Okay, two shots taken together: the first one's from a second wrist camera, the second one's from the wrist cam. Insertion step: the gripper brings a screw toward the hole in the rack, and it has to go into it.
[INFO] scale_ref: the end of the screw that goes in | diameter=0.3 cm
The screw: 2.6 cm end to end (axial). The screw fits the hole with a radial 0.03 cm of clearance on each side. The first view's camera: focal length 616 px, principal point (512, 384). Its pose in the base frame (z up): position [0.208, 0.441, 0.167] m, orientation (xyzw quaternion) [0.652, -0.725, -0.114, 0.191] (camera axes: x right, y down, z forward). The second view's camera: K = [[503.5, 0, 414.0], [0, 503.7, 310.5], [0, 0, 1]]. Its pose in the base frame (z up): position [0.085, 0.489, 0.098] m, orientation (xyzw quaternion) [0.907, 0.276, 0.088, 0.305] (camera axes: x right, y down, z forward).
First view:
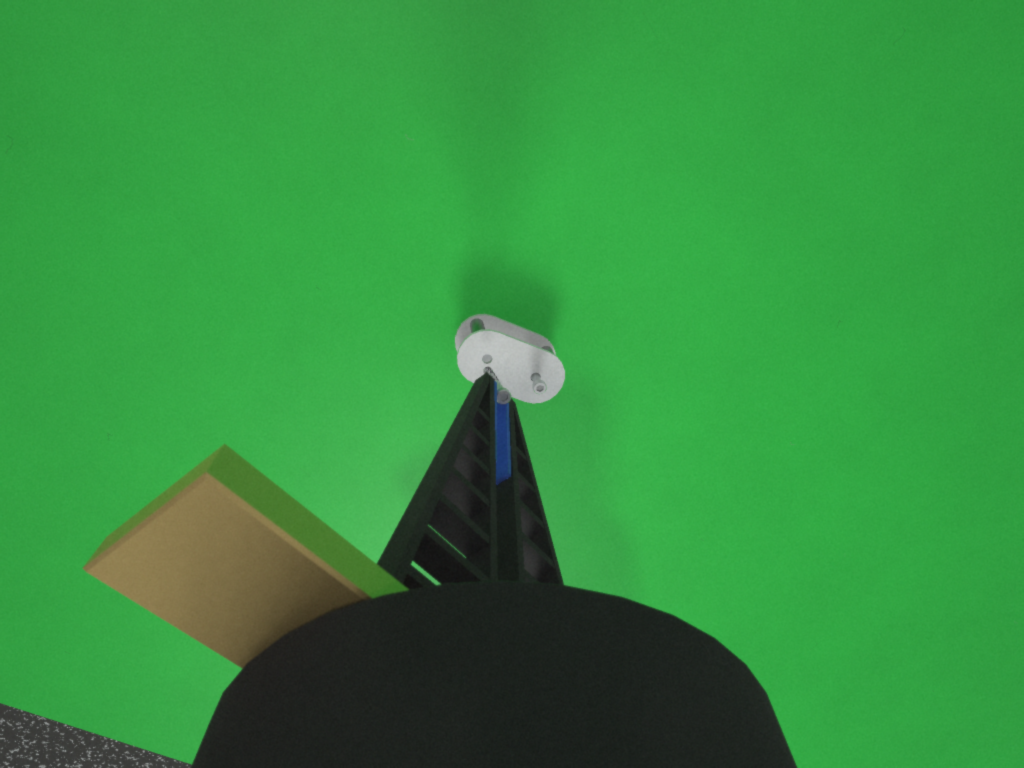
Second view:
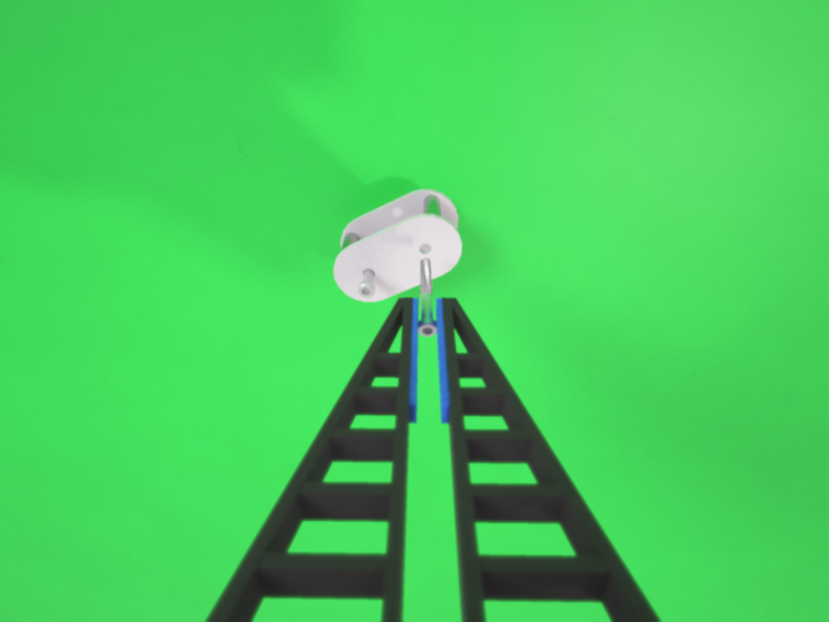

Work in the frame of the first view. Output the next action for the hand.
Tilt the screw's back end 6° to the left and 4° away from the viewer, pivoting on its tip. Shift the screw 0.8 mm to the right and 0.5 mm toward the viewer. Then guide it straight in.
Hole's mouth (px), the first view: (487, 359)
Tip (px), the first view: (487, 370)
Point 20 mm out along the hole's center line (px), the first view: (493, 383)
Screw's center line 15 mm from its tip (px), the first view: (496, 385)
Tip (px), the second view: (425, 261)
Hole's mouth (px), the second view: (425, 248)
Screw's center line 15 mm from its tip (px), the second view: (426, 299)
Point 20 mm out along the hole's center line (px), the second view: (426, 289)
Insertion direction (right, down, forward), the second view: [0.01, -0.60, 0.80]
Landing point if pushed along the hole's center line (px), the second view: (425, 245)
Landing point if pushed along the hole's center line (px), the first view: (485, 360)

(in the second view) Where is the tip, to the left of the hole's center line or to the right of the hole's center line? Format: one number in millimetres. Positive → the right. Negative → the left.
-0.1

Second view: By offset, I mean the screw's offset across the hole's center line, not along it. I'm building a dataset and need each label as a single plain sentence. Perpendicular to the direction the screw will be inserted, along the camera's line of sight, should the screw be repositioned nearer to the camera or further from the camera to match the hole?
It should be repositioned further from the camera.

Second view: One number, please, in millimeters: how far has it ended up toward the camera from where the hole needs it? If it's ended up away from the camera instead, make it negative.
+0.9 mm
